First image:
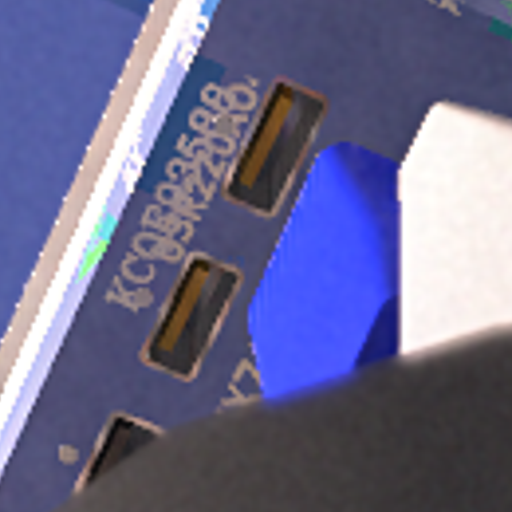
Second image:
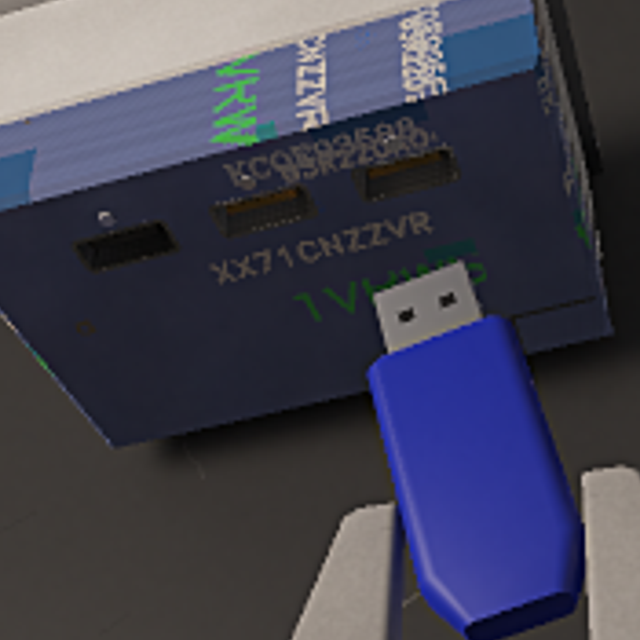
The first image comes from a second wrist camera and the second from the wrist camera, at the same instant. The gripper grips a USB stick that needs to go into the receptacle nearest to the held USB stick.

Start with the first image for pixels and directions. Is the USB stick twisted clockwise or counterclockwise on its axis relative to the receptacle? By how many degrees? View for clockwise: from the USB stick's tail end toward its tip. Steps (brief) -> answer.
Across its tip, its midline runs from (287, 282) to (342, 160)
Matched to the receptacle, that would run from (286, 281) to (344, 160)
So it's rolled about 1° counterclockwise
Answer: 1 degree counterclockwise
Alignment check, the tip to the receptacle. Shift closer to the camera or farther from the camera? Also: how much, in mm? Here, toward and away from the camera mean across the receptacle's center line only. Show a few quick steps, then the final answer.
The first image: tip at (314, 221), receptacle at (274, 148)
The second image: tip at (423, 288), receptacle at (406, 174)
Let g be the gap along the axis, d the offset away from the first image's camera, and s the offset to the right in the first image
s ≈ 3.7 mm
In the first image it looks 6.3 mm out along the axis: 0.3 g + 0.95 d - 0.04 s = 6.3
In the second image it looks 13.8 mm out along the axis: 0.65 g + 0.5 d + 0.58 s = 13.8
Solving: g = 16.8 mm, d = 1.5 mm
Answer: 1.5 mm closer
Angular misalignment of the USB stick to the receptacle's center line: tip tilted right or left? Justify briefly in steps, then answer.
Tip at (314, 221)
30 mm back along its center line: (352, 307)
If it were straight, that would be at (321, 361)
The difference has a component of 31.7 px right
At about 13.82 px/mm, that's 31.7 / 13.82 = 2.3 mm
Its tail end leans asin(2.3 / 30) = 4° that way, so its tip points left
Answer: left
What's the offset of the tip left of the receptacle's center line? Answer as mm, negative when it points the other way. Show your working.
Tip at (314, 221), receptacle at (274, 148)
Gap along the axis ≈ 16.8 mm
Pushed straight in, it lands at (312, 163)
Its miss has a component of 37.9 px right
Scale that way ≈ 10.28 px/mm
Offset = 37.9 / 10.28 = 3.7 mm
Answer: -3.7
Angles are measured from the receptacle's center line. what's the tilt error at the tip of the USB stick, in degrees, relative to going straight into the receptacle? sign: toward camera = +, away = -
-8°
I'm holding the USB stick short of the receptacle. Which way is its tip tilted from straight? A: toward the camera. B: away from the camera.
B
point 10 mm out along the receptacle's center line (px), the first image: (273, 181)
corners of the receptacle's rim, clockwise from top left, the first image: (278, 81), (325, 102), (270, 213), (224, 193)
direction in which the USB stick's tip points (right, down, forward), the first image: [-0.11, -0.29, 0.95]
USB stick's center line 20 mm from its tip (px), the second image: (458, 406)
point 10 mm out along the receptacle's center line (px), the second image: (409, 228)
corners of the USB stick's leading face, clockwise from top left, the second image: (372, 293), (463, 258), (473, 283), (384, 317)
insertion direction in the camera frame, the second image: [-0.08, -0.81, 0.58]
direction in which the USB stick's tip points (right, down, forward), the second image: [-0.23, -0.77, 0.59]
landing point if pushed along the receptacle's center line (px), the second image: (417, 197)
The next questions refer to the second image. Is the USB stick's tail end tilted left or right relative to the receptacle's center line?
right
